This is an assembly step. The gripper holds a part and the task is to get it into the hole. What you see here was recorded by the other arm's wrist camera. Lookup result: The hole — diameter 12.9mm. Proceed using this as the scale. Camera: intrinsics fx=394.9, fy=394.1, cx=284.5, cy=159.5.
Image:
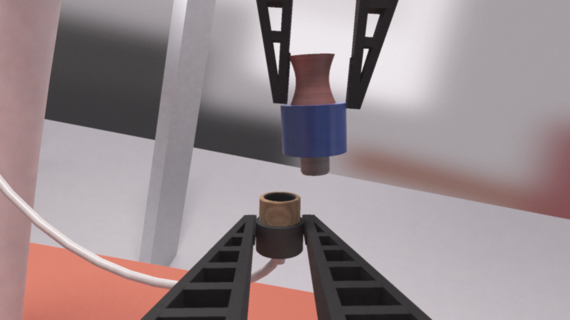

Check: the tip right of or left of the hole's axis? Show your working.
Tip at (315, 172), hole at (280, 196)
Gap along the axis ≈ 11.1 mm
Pushed straight in, it lands at (314, 198)
Its miss has a component of 34.6 px right
Scale that way ≈ 2.36 px/mm
Offset = 34.6 / 2.36 = 14.7 mm
Answer: Right

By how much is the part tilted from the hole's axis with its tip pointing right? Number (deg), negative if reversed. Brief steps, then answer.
Tip at (315, 172)
30 mm back along its center line: (313, 100)
If it were straight, that would be at (317, 100)
The difference has a component of 4.3 px left
At about 2.49 px/mm, that's 4.3 / 2.49 = 1.7 mm
Its tail end leans asin(1.7 / 30) = 3° that way, so its tip points right
Answer: 3

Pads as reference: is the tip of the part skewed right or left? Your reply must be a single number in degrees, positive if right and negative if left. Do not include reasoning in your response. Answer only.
7

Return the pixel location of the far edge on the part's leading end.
(314, 170)

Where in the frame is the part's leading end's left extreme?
(302, 173)

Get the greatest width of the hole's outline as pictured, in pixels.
30 px

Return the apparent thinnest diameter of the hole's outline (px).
8 px

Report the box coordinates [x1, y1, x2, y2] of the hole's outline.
[264, 192, 295, 201]

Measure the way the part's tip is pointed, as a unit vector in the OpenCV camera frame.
[0.04, 0.98, 0.19]
